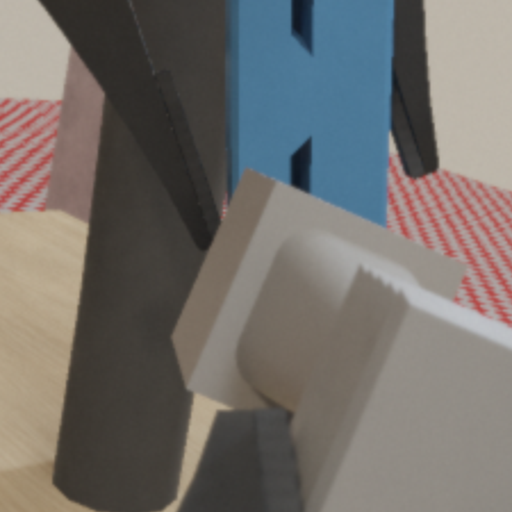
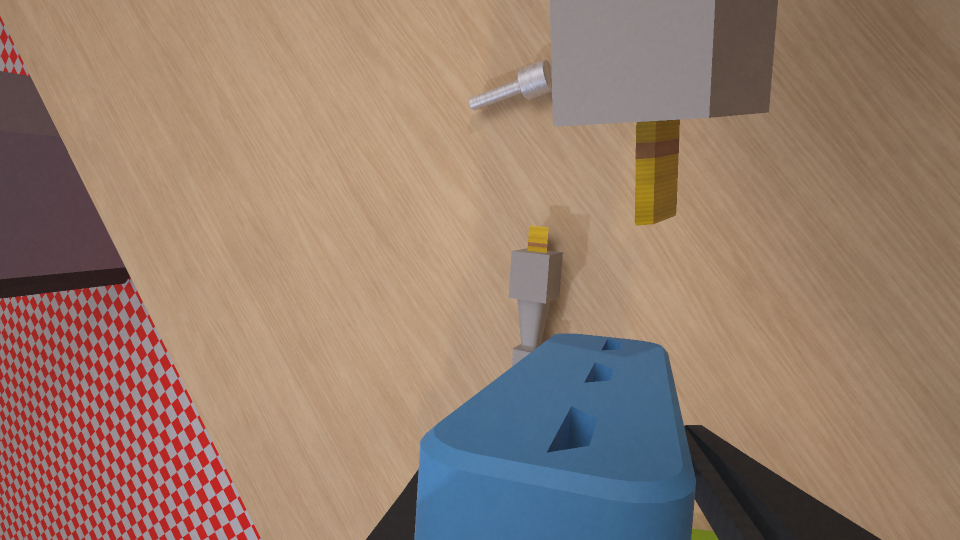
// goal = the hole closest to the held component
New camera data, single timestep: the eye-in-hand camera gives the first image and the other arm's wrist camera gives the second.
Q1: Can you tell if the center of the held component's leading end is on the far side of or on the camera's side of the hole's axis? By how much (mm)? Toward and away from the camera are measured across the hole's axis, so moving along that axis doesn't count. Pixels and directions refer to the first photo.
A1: far side, 2 mm
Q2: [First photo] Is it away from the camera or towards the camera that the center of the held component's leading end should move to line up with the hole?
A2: towards
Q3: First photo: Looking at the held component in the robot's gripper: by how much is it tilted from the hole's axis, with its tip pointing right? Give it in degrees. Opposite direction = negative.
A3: -7
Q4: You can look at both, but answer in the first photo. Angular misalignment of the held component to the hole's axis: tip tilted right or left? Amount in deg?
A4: left, 7 degrees
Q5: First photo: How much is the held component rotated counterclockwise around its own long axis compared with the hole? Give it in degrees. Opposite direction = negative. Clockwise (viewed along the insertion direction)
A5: -25
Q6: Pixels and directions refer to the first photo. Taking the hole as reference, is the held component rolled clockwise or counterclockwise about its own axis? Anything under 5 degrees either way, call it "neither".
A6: clockwise
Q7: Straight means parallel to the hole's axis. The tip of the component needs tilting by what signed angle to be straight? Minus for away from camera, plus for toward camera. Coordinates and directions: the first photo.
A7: +14°
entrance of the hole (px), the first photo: [300, 182]
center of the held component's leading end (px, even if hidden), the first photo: [271, 269]
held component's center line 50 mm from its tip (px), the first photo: [356, 354]
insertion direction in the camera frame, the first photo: [-0.02, -0.24, 0.97]
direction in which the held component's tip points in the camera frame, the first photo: [-0.07, 0.02, 1.00]
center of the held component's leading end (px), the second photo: [659, 219]
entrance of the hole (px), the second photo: [601, 372]
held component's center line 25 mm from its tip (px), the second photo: [664, 19]
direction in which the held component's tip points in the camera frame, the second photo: [0.06, 0.96, 0.27]
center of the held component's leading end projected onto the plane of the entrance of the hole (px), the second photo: [646, 372]
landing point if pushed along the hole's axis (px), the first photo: [258, 210]
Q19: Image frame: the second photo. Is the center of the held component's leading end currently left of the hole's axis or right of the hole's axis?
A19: right
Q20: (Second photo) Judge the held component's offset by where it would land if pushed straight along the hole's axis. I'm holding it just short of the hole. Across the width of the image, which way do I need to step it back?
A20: To the left.
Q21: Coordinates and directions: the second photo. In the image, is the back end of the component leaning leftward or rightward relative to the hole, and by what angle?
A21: Leftward, 3°
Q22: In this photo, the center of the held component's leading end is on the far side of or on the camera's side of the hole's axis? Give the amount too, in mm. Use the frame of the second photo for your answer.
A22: far side, 4 mm
